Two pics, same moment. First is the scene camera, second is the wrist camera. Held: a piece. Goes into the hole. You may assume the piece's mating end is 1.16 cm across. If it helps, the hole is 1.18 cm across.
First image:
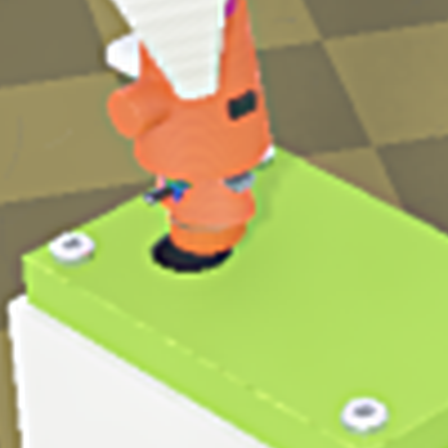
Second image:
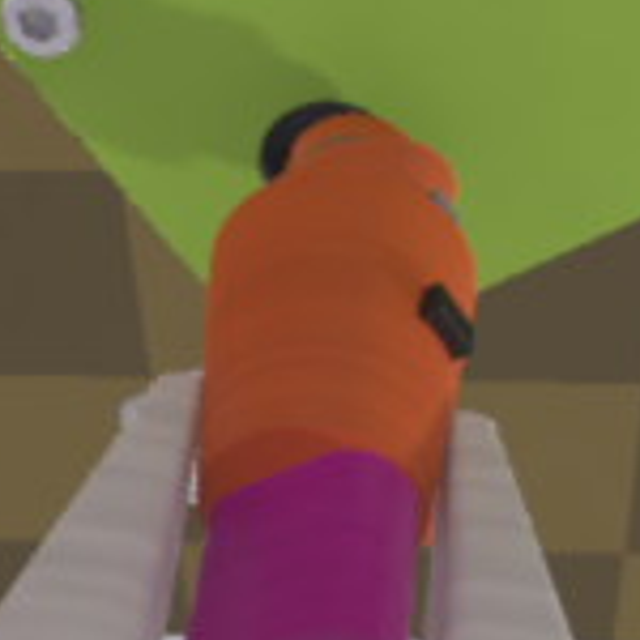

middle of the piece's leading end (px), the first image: (208, 233)
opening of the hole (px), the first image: (191, 250)
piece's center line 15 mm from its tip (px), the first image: (202, 148)
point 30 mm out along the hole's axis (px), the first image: (181, 80)
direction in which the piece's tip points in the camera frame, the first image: [0.07, 0.81, 0.58]
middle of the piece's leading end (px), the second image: (356, 170)
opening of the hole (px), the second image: (330, 164)
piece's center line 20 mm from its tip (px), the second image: (336, 319)
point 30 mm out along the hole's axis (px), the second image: (301, 391)
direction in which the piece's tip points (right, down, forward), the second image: [0.09, -0.65, 0.76]
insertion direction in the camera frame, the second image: [0.07, -0.65, 0.76]
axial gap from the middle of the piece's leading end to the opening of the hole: 4 mm
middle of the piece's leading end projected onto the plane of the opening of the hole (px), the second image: (359, 143)
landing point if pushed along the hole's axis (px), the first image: (209, 257)

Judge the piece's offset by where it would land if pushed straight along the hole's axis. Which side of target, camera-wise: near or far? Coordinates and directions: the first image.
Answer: Near.

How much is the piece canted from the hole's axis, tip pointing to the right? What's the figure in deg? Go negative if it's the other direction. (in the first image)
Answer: 0

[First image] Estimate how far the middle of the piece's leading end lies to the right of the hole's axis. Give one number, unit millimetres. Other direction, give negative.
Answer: 3

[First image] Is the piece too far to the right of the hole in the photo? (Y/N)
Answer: Y

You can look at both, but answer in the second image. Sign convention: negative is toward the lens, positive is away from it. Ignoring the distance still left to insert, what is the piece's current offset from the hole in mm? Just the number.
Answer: -3
